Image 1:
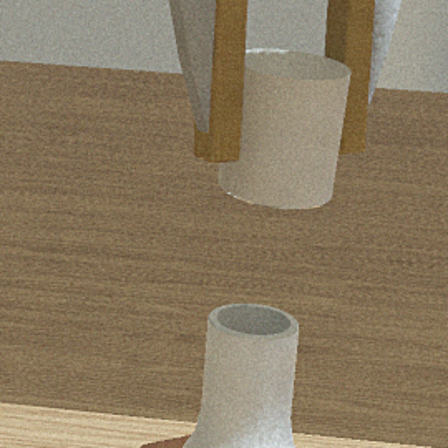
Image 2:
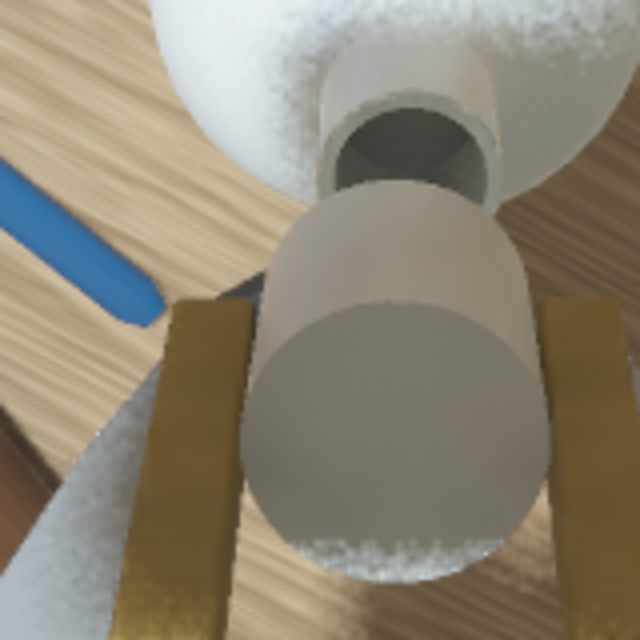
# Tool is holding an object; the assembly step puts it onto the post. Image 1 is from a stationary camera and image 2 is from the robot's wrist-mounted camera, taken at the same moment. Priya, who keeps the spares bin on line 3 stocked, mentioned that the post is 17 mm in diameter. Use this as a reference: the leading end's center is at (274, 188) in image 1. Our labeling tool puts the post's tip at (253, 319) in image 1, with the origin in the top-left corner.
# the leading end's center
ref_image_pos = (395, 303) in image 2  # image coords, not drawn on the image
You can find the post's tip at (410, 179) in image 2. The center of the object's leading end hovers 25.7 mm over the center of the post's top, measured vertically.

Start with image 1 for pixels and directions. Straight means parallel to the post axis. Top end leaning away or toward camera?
toward

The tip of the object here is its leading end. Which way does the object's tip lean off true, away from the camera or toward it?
Away

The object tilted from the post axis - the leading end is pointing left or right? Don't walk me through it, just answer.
Left

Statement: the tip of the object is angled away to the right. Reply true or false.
false
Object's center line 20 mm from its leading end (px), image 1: (288, 83)
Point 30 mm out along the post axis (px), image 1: (266, 166)
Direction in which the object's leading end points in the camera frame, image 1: [-0.09, 0.95, 0.29]
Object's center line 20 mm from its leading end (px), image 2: (395, 419)
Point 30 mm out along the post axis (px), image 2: (418, 337)
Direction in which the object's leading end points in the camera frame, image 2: [0.00, -0.28, 0.96]
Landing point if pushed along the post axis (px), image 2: (392, 172)
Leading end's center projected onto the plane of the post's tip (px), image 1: (262, 320)

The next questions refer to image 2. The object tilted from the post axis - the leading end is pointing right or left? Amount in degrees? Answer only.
Right, 0.7°
